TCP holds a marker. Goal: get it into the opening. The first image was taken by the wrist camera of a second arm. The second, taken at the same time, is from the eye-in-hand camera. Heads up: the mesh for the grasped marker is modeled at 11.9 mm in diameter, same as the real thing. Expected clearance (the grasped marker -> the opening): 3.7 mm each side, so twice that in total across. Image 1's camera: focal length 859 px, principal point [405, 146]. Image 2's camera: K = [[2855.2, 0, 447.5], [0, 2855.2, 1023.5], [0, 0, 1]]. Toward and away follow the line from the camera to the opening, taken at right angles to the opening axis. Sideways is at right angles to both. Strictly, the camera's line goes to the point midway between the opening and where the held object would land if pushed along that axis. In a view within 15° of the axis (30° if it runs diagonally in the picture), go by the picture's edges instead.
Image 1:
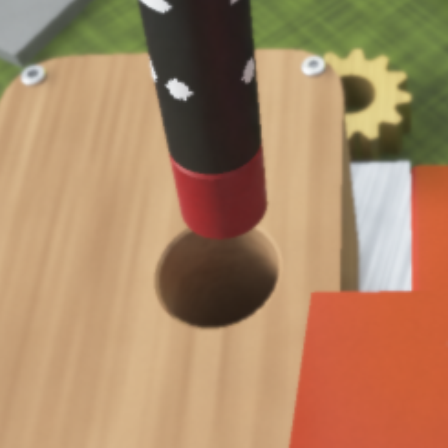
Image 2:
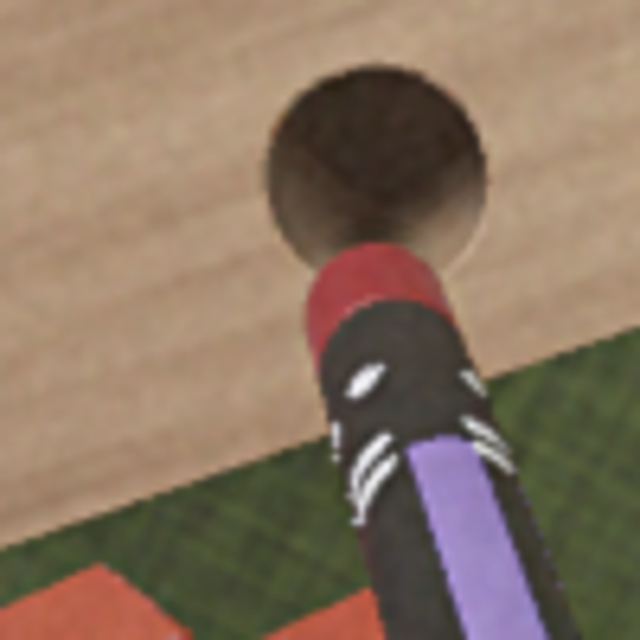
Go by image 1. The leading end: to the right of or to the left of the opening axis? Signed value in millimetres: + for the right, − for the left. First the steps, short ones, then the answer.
Leading end at [225, 209], opening at [218, 271]
Gap along the axis ≈ 20.7 mm
Pushed straight in, it lands at [248, 278]
Its miss has a component of 25.4 px to the right
Scale that way ≈ 6.41 px/mm
Offset = 25.4 / 6.41 = 4.0 mm
Final answer: 4.0

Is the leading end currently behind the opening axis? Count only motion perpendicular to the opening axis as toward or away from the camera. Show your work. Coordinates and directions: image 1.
Image 1: leading end at [225, 209], opening at [218, 271]
Image 2: leading end at [374, 312], opening at [377, 183]
Let g be the gap along the axis, d the offset away from image 1's camera, and s the offset to the right in image 1
s ≈ 4.0 mm
In image 1 it looks 7.7 mm out along the axis: 0.51 g + 0.86 d - 0.02 s = 7.7
In image 2 it looks 10.0 mm out along the axis: 0.25 g - 0.71 d + 0.66 s = 10.0
Solving: g = 20.5 mm, d = -3.1 mm
Final answer: no

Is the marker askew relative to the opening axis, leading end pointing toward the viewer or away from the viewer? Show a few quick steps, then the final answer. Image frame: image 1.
If it were straight, the marker would be seen about 34° from end-on
It's seen about 39° from end-on
Its back end leans 39 - 34 = 5° away from the viewer, so its leading end points toward the viewer
Final answer: toward

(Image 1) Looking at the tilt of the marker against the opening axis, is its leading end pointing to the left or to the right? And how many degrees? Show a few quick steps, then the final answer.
Leading end at [225, 209]
30 mm back along its center line: [201, 46]
If it were straight, that would be at [176, 66]
The difference has a component of 30.6 px to the right
At about 8.97 px/mm, that's 30.6 / 8.97 = 3.4 mm
Its back end leans asin(3.4 / 30) = 7° that way, so its leading end points to the left
Final answer: 7° left

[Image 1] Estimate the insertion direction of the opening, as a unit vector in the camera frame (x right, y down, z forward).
[0.01, 0.59, 0.80]

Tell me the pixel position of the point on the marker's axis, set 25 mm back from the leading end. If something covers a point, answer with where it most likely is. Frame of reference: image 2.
[410, 422]

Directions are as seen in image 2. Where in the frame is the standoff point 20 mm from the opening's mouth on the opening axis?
[371, 246]

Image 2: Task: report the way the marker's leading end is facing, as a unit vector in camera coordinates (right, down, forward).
[-0.13, -0.54, 0.83]

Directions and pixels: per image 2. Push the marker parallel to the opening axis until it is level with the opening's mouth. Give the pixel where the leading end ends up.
[379, 242]

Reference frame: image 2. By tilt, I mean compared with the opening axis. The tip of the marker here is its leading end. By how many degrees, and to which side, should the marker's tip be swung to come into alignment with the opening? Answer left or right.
7 degrees, right

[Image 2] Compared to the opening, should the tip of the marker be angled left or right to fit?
Right.
